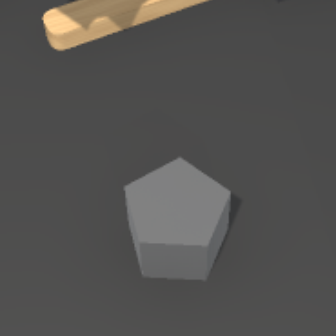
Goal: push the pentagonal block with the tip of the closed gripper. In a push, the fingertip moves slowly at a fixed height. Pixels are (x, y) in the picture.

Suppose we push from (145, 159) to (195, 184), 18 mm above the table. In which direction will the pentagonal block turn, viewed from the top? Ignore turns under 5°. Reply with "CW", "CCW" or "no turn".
CW
